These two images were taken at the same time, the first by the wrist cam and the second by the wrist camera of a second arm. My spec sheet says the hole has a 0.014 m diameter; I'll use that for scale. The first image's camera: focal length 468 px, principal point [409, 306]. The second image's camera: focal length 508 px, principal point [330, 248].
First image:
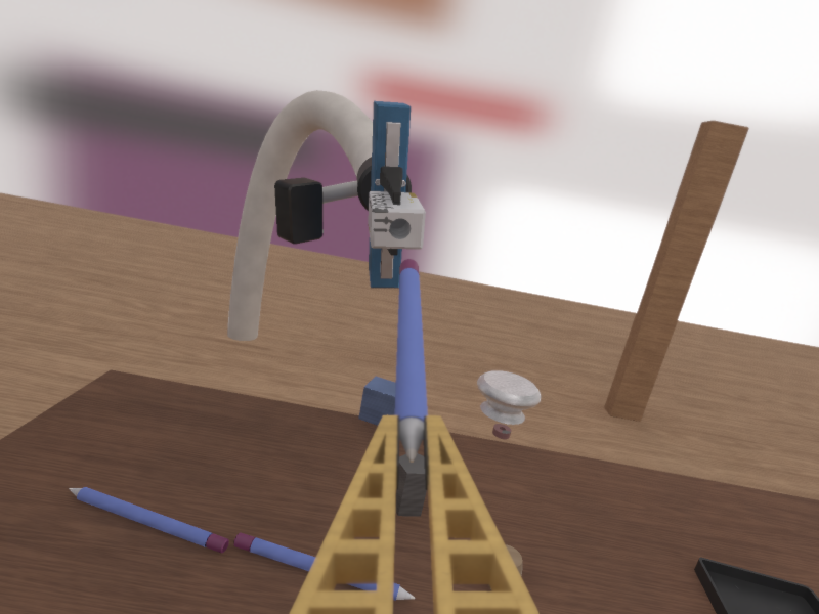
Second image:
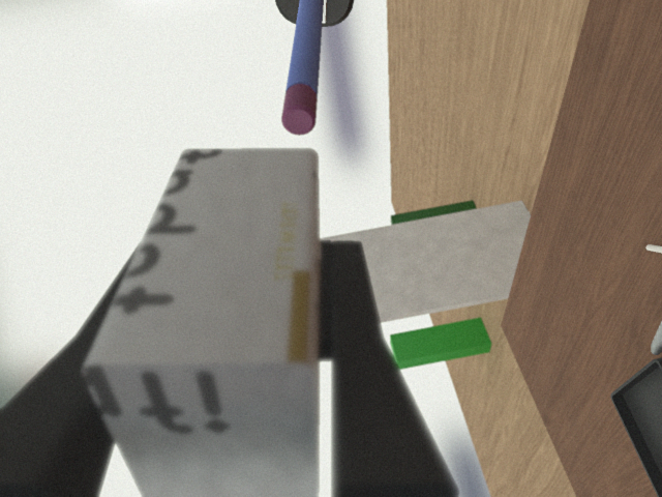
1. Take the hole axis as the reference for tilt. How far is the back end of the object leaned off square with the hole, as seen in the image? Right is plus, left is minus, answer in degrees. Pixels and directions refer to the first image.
-6°

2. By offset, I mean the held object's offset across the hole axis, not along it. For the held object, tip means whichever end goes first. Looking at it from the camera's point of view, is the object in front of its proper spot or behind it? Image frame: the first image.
behind

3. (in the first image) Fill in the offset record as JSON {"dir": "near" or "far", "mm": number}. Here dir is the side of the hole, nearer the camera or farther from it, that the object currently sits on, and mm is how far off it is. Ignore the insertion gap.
{"dir": "far", "mm": 7}
